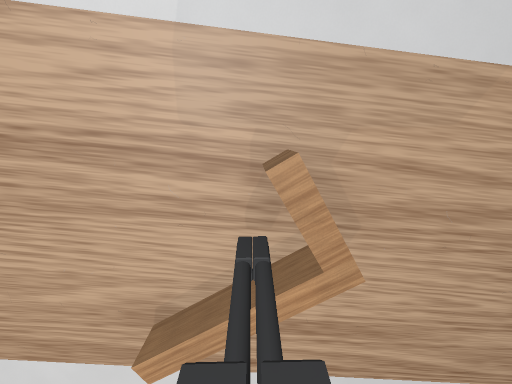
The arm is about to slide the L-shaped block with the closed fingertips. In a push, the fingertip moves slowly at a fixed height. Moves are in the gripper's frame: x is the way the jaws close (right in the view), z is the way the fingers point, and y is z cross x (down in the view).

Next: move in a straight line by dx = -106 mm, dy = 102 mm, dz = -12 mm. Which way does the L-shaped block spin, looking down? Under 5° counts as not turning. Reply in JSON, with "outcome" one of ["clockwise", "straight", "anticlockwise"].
{"outcome": "straight"}

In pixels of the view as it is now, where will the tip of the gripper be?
(101, 379)

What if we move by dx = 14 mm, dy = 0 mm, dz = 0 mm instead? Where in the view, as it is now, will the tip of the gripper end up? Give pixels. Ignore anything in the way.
(277, 246)
